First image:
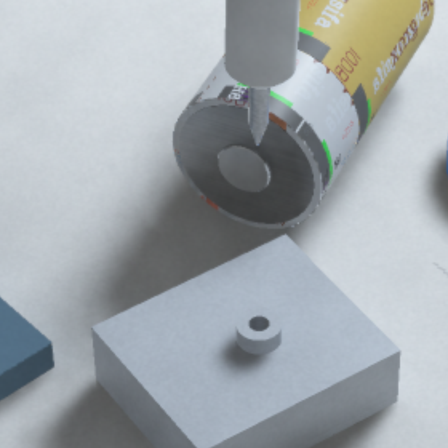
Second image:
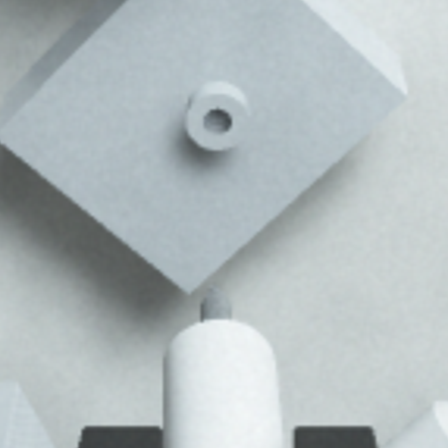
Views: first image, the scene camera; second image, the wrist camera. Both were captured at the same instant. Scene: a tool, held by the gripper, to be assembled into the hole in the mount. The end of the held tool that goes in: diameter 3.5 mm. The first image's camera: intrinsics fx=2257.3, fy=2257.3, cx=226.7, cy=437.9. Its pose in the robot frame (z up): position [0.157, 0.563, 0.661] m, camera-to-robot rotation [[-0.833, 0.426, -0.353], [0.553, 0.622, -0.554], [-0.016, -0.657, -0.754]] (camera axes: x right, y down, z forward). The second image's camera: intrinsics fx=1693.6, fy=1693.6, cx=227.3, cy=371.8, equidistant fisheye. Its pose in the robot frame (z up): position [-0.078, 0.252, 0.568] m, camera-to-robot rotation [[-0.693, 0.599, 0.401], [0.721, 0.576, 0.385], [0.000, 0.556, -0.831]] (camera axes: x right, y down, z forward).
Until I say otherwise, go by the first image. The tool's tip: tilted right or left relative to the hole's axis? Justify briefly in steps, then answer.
Tip at [257, 144]
30 mm back along its center line: [262, 3]
If it were straight, that would be at [256, 4]
The difference has a component of 6.6 px right
At about 6.2 px/mm, that's 6.6 / 6.2 = 1.1 mm
Its back end leans asin(1.1 / 30) = 2° that way, so its tip points left
Final answer: Left
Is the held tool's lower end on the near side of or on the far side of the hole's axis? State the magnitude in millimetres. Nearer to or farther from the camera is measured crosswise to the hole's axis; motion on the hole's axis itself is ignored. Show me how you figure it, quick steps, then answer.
The first image: tip at [257, 144], hole at [259, 323]
The second image: tip at [214, 285], hole at [217, 121]
Let g be the gap along the axis, d the offset away from the first image's camera, and s the offset to the right in the first image
s ≈ 0.0 mm
In the first image it looks 30.6 mm out along the axis: 0.69 g + 0.72 d = 30.6
In the second image it looks 18.6 mm out along the axis: 0.43 g - 0.88 d - 0.21 s = 18.6
Solving: g = 44.0 mm, d = 0.4 mm
Final answer: 0.4 mm to the far side
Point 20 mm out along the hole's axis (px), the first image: [258, 246]
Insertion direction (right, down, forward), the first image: [0.02, 0.66, 0.75]
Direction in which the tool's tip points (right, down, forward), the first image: [-0.02, 0.66, 0.75]
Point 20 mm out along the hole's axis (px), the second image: [216, 189]
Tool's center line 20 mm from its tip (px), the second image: [219, 381]
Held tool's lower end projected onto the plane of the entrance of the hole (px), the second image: [216, 120]
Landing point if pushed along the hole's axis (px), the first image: [258, 322]
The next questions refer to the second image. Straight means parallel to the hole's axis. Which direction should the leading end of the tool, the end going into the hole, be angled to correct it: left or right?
right
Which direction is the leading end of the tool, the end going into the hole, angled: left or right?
left
